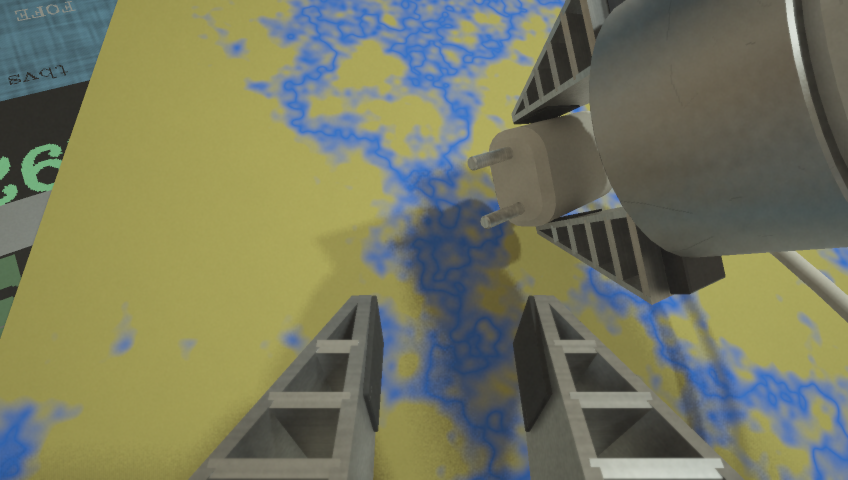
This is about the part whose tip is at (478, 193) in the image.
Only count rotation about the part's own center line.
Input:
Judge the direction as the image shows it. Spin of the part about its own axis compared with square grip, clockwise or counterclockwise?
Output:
clockwise
